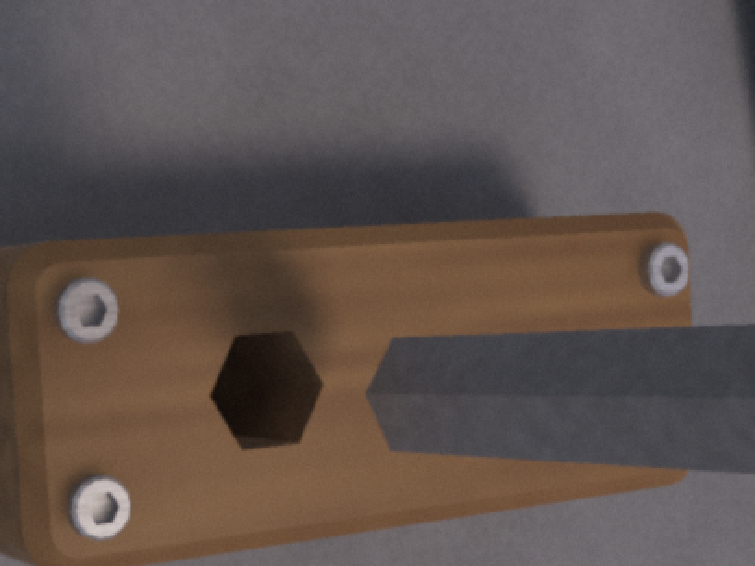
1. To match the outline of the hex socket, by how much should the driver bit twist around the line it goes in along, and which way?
Anticlockwise, 7°.
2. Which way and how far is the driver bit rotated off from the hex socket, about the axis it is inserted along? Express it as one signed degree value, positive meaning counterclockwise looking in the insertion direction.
-7°
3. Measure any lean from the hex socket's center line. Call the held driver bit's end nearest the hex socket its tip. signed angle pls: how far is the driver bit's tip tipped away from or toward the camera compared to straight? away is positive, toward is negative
-4°
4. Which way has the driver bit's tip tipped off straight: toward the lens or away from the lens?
Toward the lens, by 4°.
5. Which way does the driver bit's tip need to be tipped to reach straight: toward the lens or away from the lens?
Away from the lens, by 4°.
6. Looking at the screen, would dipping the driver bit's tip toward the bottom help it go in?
No
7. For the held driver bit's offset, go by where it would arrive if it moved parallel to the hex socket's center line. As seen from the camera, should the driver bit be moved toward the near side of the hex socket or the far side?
near
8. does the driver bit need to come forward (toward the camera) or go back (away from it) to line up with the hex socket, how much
forward, 6 mm
